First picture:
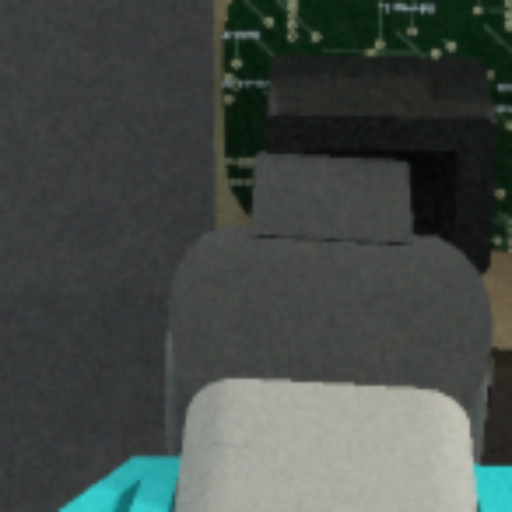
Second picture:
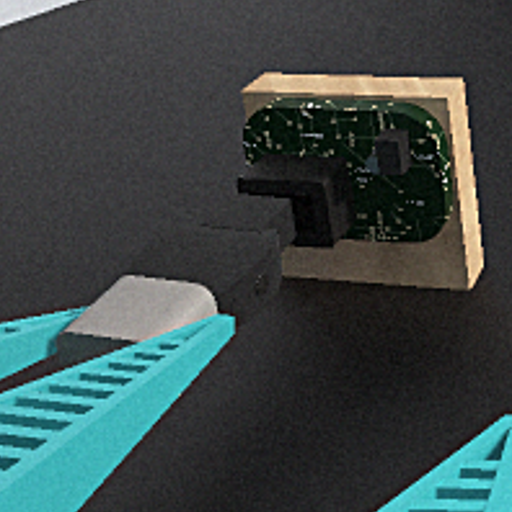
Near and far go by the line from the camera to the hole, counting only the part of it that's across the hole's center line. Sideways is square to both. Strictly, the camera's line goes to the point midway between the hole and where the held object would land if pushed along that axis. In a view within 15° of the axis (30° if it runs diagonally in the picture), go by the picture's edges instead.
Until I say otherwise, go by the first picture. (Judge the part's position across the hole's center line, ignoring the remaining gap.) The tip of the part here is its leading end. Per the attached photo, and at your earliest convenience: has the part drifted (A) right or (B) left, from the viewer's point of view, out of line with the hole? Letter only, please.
B

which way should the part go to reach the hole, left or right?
right

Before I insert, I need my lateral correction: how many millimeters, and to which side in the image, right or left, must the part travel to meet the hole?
5 mm, right
